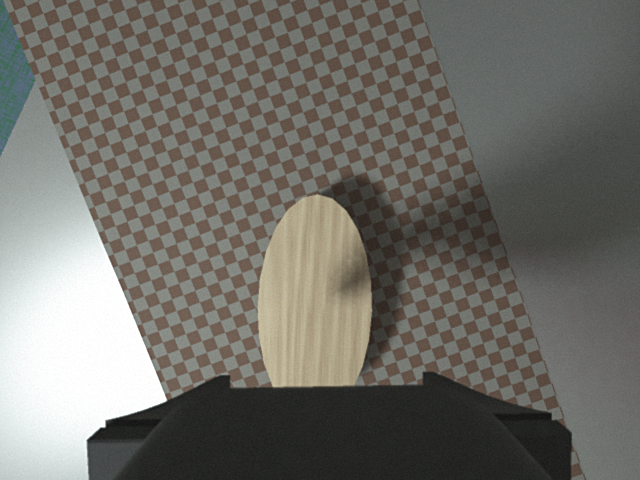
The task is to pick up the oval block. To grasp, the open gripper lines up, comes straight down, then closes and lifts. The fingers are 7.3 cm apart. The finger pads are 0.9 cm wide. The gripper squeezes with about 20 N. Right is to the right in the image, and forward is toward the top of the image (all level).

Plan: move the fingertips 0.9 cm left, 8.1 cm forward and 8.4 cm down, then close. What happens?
A finger catches its edge, and pushes it aside.
